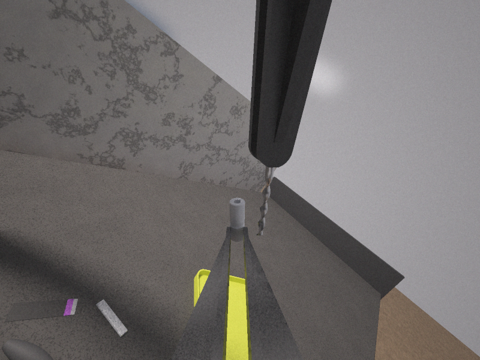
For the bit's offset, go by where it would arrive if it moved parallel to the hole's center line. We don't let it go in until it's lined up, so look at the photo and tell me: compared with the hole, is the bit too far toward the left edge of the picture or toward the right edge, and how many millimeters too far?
Toward the right edge, 11.7 mm
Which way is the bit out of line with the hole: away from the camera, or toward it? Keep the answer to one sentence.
It is out of line toward the camera.
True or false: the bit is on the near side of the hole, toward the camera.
True
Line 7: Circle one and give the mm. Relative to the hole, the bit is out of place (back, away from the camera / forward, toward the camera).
Forward, toward the camera, 28.4 mm
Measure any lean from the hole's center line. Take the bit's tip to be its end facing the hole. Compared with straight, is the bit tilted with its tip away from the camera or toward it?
It's tilted with its tip away from the camera.
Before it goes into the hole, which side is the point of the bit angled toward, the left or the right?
It's angled toward the left.
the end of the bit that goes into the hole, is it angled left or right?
left
